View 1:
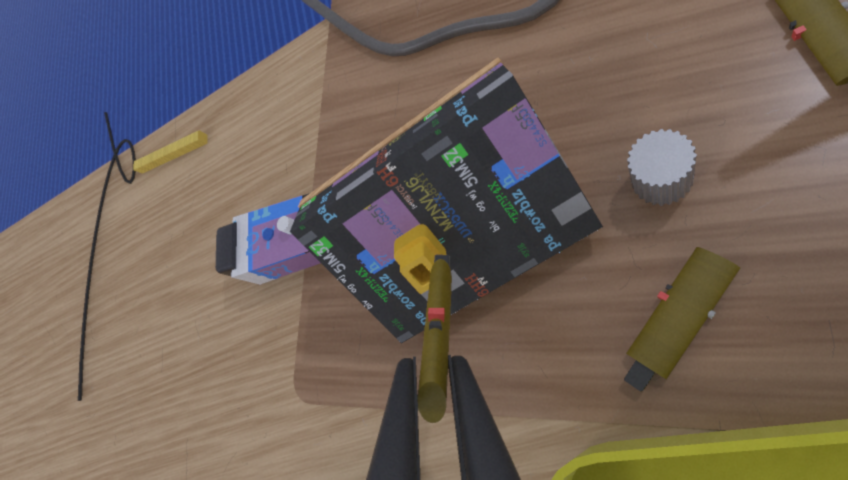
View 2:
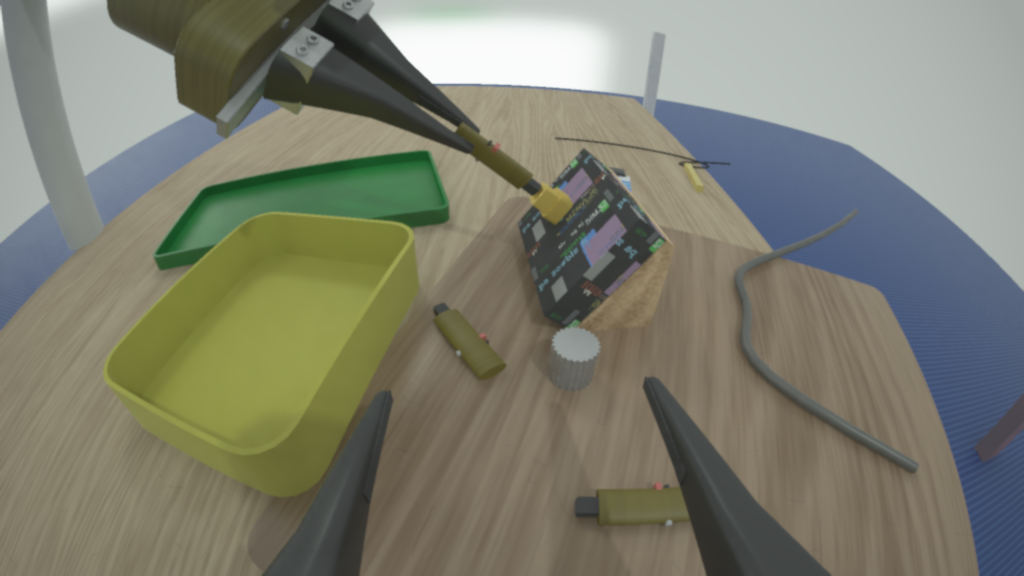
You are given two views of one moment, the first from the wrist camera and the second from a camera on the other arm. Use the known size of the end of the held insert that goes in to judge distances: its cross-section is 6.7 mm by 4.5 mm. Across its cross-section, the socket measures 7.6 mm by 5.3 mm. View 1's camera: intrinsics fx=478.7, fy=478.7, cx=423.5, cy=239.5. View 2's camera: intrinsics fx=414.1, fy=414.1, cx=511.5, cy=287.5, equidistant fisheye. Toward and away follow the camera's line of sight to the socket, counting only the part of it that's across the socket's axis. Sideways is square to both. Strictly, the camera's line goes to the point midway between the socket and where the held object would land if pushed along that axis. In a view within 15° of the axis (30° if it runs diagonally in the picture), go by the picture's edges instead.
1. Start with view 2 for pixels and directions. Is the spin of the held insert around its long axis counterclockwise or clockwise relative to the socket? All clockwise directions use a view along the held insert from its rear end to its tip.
Clockwise
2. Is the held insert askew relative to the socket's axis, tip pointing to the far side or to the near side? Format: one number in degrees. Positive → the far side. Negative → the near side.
-8
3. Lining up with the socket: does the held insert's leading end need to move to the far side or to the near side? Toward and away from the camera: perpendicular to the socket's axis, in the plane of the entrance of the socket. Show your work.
View 2: tip at (537, 191), socket at (537, 193)
View 1: tip at (442, 262), socket at (422, 275)
Let g be the gap along the axis, d the offset away from view 2's camera, and s the offset downward in view 2
s ≈ -0.8 mm
In view 2 it looks 0.9 mm out along the axis: 0.92 g + 0.4 d = 0.9
In view 1 it looks 6.5 mm across the axis (right is positive): -0.69 d + 0.72 s = 6.5
Solving: g = 5.4 mm, d = -10.3 mm
Answer: Far side
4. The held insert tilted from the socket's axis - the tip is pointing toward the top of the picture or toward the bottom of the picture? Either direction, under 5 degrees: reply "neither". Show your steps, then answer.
Tip at (537, 191)
50 mm back along its center line: (458, 132)
If it were straight, that would be at (457, 137)
The difference has a component of 4.3 px toward the top of the picture
At about 2.07 px/mm, that's 4.3 / 2.07 = 2.1 mm
Its rear end leans asin(2.1 / 50) = 2° that way, so its tip points toward the bottom of the picture
Answer: neither
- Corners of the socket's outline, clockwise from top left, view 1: (408, 271), (421, 263), (435, 278), (422, 286)
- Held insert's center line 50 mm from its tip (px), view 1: (432, 396)
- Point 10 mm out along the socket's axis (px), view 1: (423, 293)
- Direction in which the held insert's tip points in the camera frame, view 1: [0.08, -0.56, 0.82]
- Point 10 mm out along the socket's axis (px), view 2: (523, 183)
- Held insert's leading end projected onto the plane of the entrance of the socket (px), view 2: (545, 196)
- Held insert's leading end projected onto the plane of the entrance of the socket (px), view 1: (440, 253)
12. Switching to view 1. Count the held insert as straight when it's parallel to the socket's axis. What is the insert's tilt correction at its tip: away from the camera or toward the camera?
The tip needs 4° away from the camera.
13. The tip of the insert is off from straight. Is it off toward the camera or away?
toward
